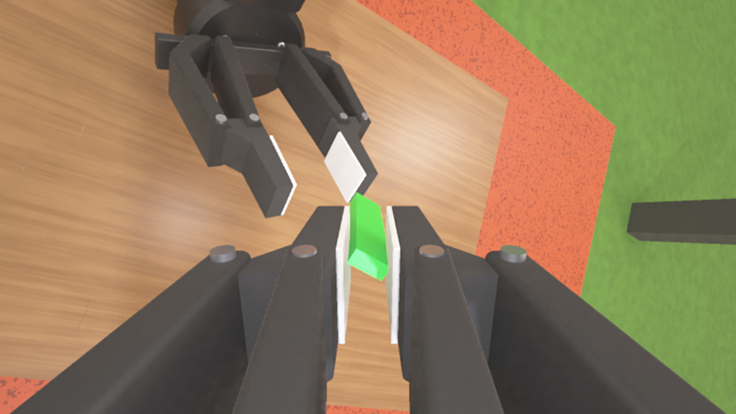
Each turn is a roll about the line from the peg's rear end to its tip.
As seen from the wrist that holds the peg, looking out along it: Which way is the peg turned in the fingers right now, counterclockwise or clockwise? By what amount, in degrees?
clockwise, 32°
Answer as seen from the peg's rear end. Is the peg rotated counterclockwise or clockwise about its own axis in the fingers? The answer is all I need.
clockwise
